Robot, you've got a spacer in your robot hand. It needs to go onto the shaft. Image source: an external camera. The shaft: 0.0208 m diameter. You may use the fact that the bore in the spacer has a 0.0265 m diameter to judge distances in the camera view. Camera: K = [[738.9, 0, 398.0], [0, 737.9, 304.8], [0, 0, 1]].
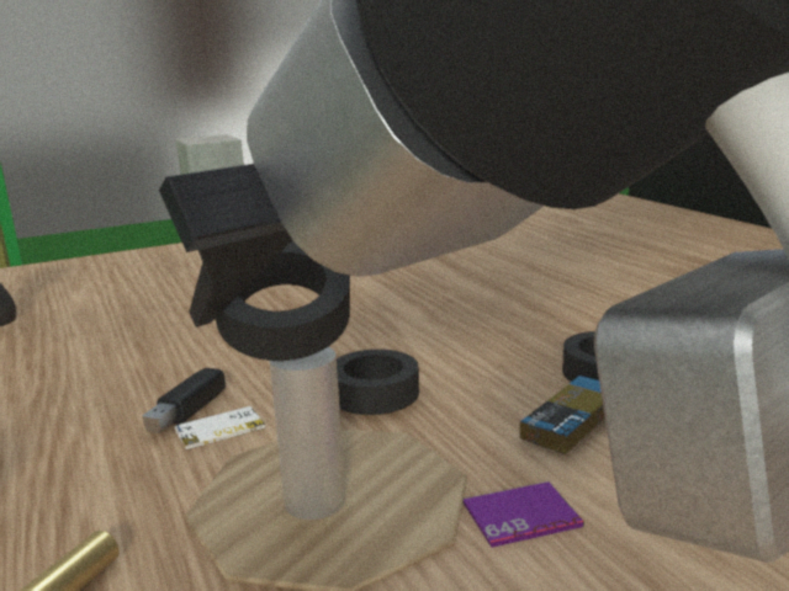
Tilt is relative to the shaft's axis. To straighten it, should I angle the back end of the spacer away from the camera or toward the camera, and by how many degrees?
Away from the camera, 23 degrees

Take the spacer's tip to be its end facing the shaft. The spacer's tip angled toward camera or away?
away

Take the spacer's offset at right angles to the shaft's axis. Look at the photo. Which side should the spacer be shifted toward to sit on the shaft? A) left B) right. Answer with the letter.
B

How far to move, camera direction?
3.3 mm away from the camera.

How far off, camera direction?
3.3 mm too close to the camera.

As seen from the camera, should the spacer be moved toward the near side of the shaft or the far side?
far
